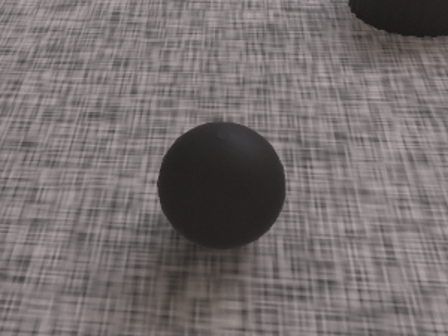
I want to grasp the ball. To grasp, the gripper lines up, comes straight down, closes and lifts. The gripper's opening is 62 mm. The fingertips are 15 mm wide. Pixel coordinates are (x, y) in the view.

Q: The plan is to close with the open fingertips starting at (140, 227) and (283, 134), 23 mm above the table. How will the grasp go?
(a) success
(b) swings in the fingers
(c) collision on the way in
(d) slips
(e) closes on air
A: a
